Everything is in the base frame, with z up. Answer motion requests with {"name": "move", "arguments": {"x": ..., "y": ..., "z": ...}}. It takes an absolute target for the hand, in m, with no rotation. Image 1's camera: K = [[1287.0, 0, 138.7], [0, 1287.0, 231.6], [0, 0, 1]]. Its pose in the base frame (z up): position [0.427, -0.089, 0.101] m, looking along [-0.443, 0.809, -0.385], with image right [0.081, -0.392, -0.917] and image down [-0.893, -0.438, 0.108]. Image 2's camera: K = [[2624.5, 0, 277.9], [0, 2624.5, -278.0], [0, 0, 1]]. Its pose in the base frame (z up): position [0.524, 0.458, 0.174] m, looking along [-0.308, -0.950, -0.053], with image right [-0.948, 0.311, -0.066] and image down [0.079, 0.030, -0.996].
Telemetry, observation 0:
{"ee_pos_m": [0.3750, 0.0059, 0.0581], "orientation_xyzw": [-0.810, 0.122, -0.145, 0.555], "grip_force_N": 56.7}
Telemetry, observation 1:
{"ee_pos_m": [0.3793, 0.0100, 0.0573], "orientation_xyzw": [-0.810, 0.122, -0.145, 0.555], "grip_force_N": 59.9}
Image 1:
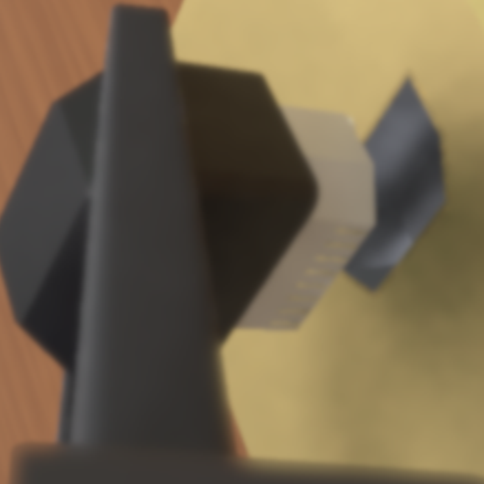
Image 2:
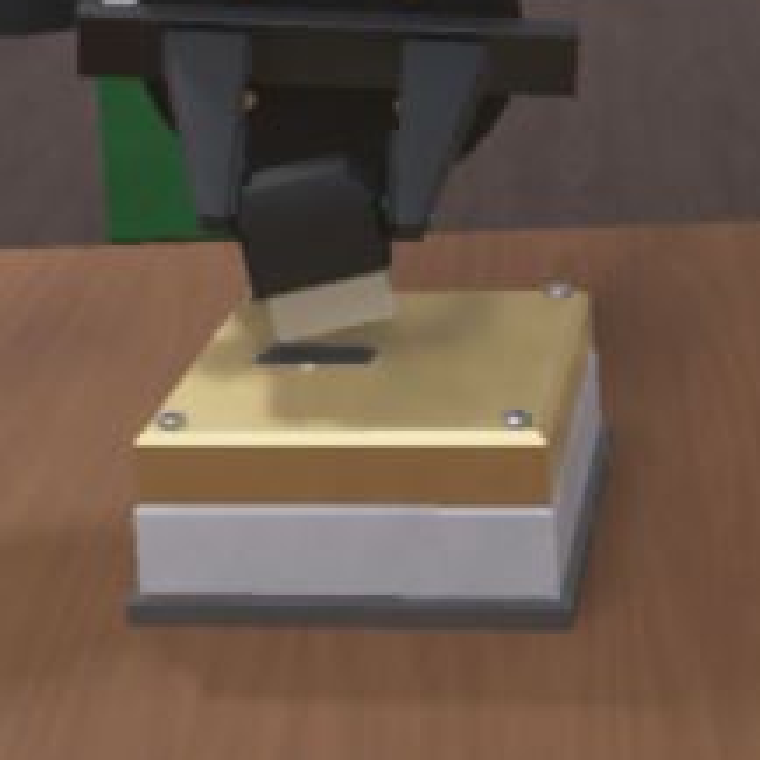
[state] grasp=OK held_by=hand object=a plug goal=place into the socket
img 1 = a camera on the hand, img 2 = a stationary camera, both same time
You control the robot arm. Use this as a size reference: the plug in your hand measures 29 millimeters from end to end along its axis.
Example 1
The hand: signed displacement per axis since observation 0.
[0.0043, 0.0041, -0.0008]
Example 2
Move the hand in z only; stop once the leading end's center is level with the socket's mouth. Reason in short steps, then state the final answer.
Now at [0.3793, 0.0100, 0.0573]
Move by [0.0000, 0.0000, -0.0062]
x: 0.3793 + 0.0000 = 0.3793
y: 0.0100 + 0.0000 = 0.0100
z: 0.0573 - 0.0062 = 0.0511
Final answer: {"name": "move", "arguments": {"x": 0.3793, "y": 0.0100, "z": 0.0511}}
